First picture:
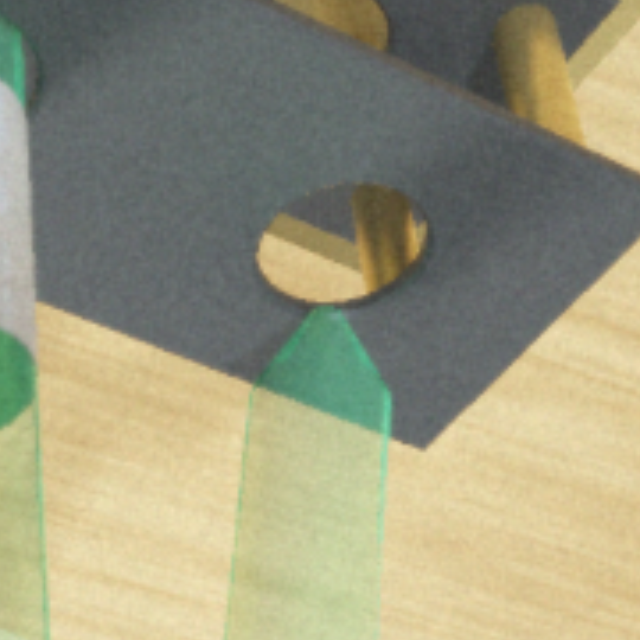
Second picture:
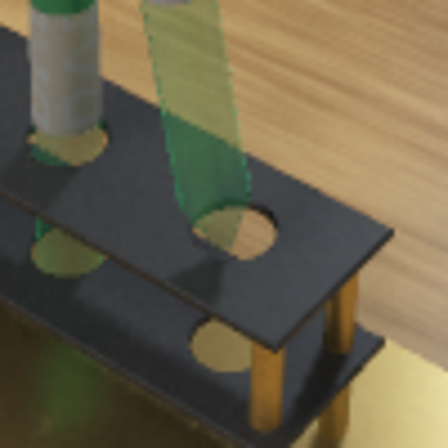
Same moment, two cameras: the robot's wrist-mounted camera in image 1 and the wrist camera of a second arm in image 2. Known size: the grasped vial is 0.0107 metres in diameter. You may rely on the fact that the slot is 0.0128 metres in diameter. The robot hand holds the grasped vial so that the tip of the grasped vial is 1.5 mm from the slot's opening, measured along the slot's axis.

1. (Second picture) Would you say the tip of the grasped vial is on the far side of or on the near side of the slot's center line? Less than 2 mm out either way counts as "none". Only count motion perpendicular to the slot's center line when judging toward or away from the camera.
Near side

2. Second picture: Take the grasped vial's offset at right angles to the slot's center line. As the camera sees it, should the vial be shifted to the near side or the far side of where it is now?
the far side

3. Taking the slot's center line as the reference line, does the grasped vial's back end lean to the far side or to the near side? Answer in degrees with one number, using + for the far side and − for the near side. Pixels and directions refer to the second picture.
3

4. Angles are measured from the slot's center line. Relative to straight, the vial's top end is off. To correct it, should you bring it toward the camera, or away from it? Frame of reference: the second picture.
toward

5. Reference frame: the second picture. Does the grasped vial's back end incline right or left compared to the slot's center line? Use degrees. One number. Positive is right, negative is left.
-9
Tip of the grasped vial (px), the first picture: (325, 318)
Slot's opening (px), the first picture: (342, 253)
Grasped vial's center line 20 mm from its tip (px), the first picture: (310, 506)
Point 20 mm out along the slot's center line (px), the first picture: (373, 447)
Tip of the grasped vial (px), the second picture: (223, 244)
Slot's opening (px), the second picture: (234, 228)
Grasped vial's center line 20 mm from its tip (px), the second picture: (204, 139)
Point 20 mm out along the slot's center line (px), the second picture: (237, 128)
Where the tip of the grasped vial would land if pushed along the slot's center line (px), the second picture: (223, 252)
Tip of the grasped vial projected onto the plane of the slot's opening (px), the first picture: (323, 305)
